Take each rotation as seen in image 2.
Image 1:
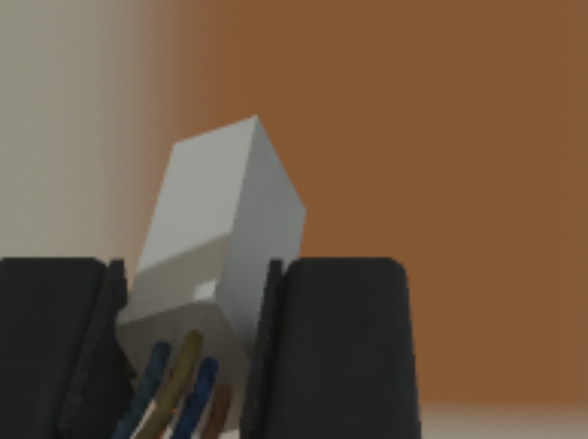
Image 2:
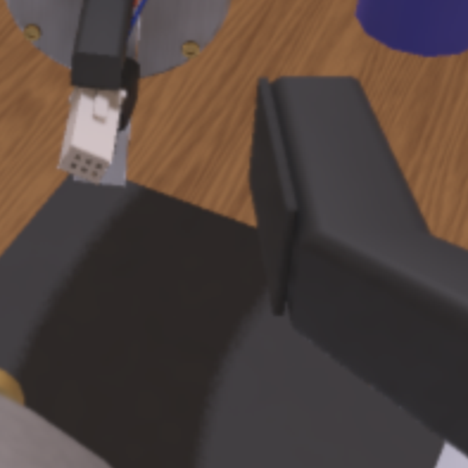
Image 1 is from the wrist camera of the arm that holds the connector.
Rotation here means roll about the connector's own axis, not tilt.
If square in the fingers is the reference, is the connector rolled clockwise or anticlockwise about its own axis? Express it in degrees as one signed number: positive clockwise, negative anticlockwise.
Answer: 20
